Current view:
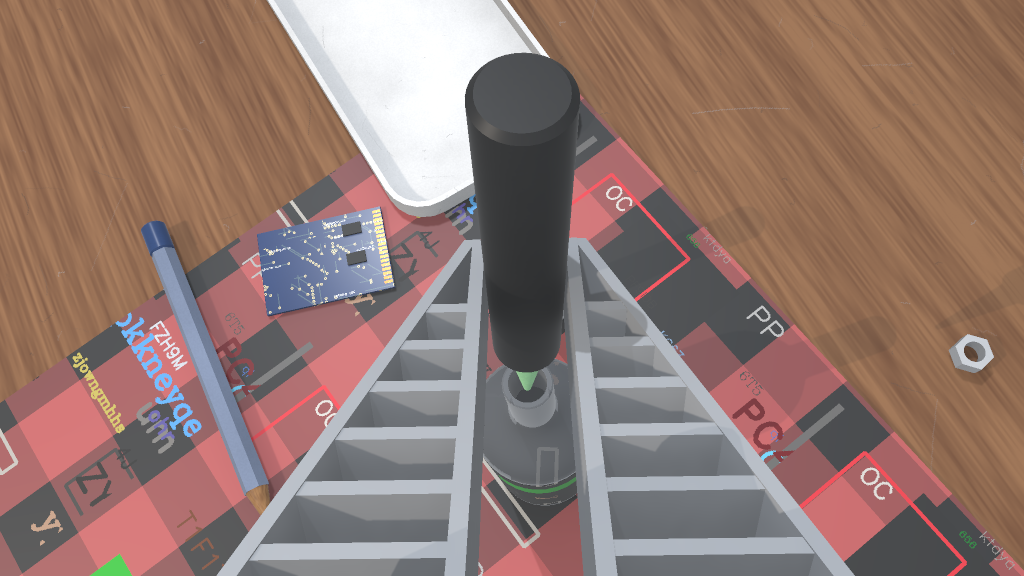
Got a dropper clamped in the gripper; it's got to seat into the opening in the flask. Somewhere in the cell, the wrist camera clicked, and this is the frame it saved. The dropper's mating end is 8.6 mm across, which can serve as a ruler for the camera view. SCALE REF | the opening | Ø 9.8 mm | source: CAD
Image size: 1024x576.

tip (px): (527, 386)
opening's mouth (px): (527, 383)
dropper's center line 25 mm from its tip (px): (526, 346)
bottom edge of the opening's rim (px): (527, 402)
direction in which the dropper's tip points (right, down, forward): [0.02, 0.43, 0.90]
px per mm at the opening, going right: 4.0
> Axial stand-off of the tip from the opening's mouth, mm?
Hard to tell from nearly end-on: roughly 7 to 29 mm. A look from the side would help.
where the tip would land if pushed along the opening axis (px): (531, 403)
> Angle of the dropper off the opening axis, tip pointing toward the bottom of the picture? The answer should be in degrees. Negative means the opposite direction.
7
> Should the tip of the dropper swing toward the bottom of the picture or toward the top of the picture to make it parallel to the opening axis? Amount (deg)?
7° up
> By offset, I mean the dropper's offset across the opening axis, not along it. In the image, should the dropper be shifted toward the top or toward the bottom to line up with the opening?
Toward the top
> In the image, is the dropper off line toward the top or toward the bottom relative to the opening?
Toward the bottom
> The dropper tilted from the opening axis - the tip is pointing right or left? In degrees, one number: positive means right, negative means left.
-3
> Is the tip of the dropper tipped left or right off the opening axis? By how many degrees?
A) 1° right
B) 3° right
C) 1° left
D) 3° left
D
